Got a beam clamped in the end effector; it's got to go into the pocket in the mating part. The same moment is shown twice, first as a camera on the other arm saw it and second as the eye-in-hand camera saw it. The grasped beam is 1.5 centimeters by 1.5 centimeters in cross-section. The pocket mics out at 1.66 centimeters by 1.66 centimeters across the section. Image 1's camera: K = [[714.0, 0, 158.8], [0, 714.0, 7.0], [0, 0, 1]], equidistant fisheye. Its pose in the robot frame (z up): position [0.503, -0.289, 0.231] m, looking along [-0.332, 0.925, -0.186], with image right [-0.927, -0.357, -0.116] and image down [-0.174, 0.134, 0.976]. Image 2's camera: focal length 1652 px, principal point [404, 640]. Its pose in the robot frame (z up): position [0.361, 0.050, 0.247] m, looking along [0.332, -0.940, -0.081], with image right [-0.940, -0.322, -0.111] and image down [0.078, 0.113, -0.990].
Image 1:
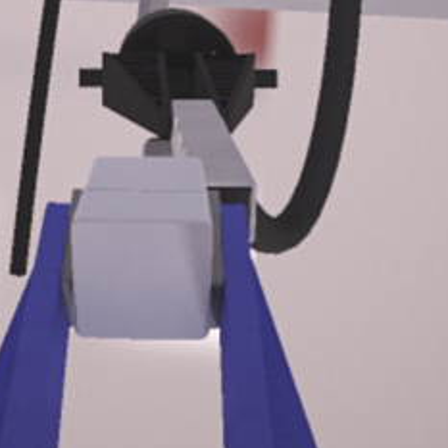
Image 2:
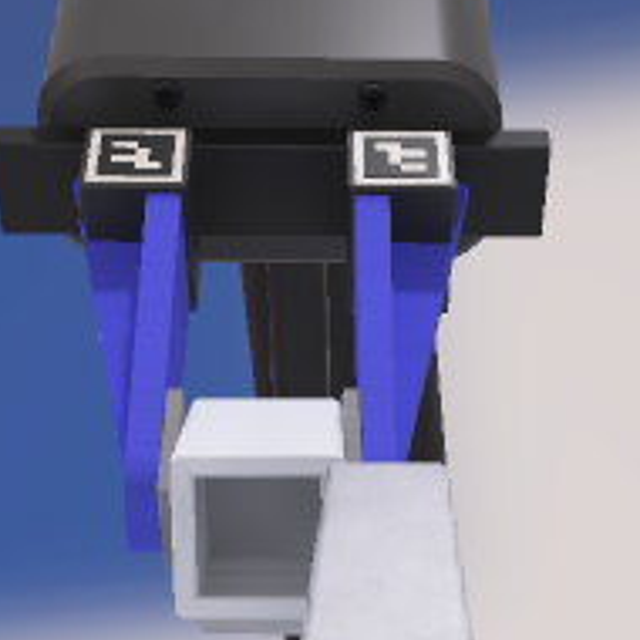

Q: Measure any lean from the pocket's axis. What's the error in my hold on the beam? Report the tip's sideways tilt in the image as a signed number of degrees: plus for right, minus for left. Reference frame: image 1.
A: 2°

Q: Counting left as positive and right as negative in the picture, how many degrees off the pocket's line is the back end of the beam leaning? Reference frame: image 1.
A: 2°

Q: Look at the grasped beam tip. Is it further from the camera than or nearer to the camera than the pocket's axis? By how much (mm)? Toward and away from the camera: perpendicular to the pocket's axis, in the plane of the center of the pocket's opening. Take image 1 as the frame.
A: further, 6.0 mm

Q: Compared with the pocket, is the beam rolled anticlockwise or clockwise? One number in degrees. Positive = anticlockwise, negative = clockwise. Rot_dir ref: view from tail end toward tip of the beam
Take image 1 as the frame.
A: 0

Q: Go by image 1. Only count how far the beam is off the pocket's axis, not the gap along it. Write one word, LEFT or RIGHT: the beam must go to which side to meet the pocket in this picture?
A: LEFT

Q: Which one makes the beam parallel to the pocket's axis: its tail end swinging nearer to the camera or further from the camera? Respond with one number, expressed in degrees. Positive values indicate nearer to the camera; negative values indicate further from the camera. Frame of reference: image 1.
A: 1
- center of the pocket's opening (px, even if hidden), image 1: [147, 207]
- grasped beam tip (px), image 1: [222, 213]
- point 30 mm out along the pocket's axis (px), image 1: [151, 165]
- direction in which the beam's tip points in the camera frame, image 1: [0.02, 0.06, -1.00]
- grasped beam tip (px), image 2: [387, 522]
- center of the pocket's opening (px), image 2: [258, 539]
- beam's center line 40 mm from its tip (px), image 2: [387, 619]
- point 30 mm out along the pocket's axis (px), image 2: [248, 614]
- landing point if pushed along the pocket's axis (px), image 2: [384, 503]
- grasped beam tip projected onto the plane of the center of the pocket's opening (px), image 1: [225, 228]

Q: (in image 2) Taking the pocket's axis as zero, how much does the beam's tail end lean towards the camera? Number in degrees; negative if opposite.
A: 1
